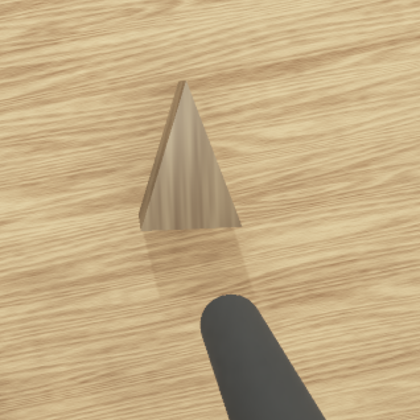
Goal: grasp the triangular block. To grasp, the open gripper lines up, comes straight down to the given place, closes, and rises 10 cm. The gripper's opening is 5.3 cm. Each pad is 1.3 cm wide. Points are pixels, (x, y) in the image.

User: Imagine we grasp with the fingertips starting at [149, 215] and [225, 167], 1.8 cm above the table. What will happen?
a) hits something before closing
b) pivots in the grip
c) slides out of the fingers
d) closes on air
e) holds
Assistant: a
